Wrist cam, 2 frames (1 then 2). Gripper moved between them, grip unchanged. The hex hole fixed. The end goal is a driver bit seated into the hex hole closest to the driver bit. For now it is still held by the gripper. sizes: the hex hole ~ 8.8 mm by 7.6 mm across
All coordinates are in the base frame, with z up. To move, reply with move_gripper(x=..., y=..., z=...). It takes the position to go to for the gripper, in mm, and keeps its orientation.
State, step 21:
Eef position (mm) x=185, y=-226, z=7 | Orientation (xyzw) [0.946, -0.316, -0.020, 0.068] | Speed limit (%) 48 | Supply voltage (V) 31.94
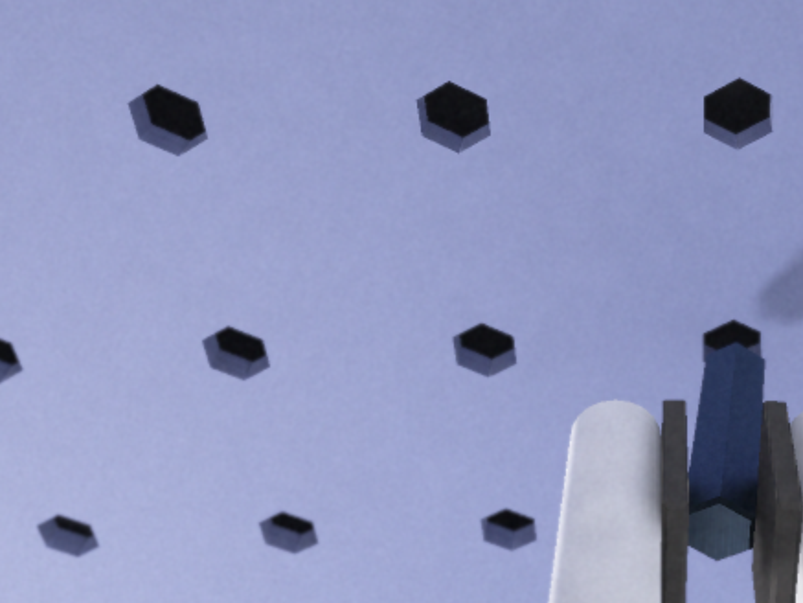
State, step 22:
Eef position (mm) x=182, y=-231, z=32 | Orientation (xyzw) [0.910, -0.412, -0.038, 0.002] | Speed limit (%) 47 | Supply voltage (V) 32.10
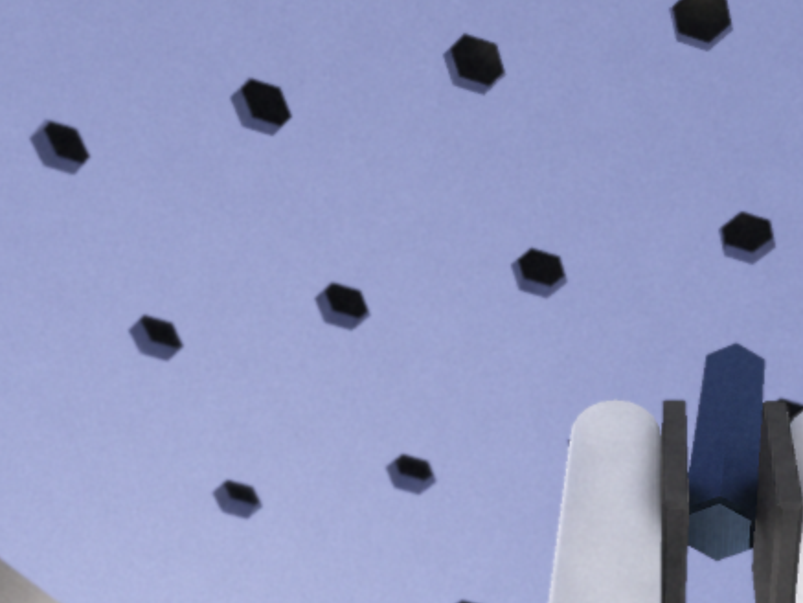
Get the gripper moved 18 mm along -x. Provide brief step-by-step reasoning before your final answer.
Now at x=182, y=-231, z=32
Move by x=-18, y=0, z=0
x: 182 - 18 = 164
y: -231 + 0 = -231
z: 32 + 0 = 32
Answer: move_gripper(x=164, y=-231, z=32)
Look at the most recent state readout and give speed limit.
47%
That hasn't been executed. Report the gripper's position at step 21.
x=185, y=-226, z=7
